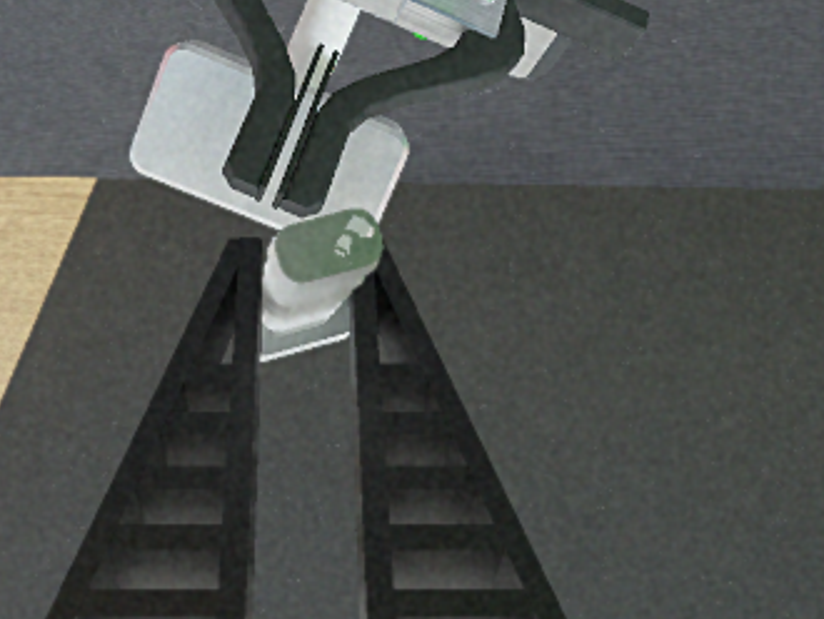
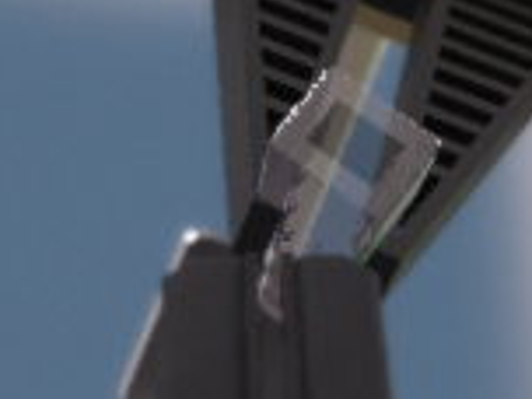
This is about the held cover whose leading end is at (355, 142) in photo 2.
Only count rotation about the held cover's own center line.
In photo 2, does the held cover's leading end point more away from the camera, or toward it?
toward

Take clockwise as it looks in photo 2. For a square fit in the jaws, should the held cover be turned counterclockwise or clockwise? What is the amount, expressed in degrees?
16° counterclockwise
